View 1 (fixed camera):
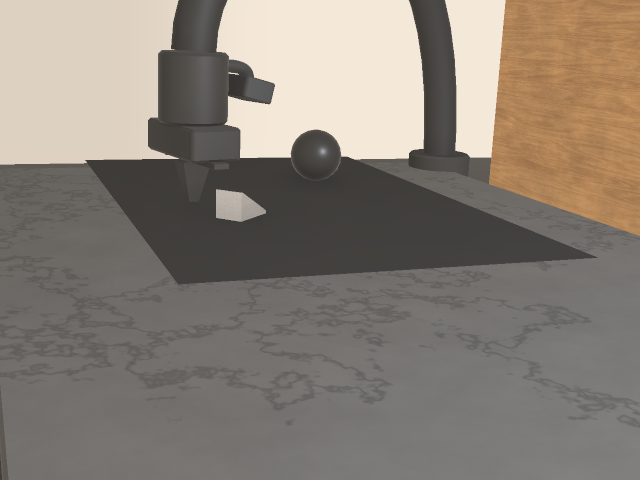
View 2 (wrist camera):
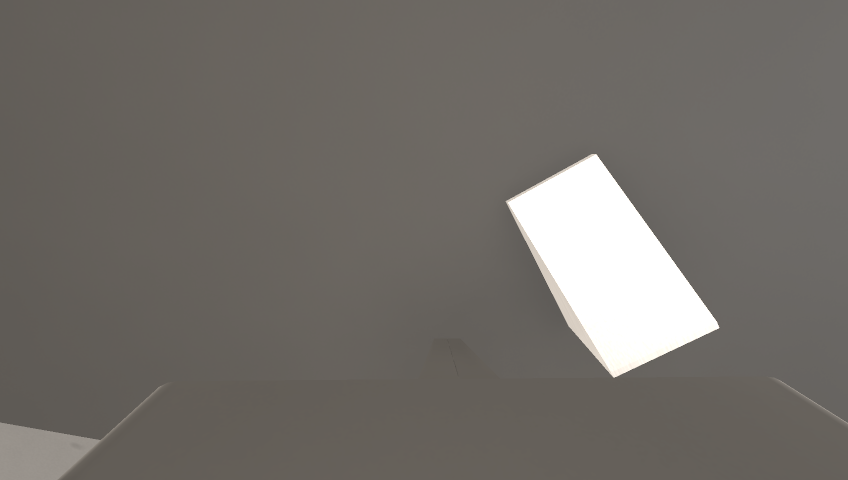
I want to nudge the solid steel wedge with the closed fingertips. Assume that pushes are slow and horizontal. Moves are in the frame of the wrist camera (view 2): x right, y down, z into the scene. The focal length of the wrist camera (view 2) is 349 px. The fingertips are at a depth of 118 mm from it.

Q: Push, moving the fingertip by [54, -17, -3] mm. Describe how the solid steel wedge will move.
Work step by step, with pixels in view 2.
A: The push goes from [446, 352] to [612, 303].
In view 2, it goes mostly right.
The center of mass is at [602, 272].
The push's line passes below the center of mass.
Pushing right, below the center of mass, turns it counterclockwise.
Answer: It slides, and turns counterclockwise by about 35° (seen from above).

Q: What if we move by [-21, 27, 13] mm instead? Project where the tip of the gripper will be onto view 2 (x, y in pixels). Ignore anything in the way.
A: [387, 412]
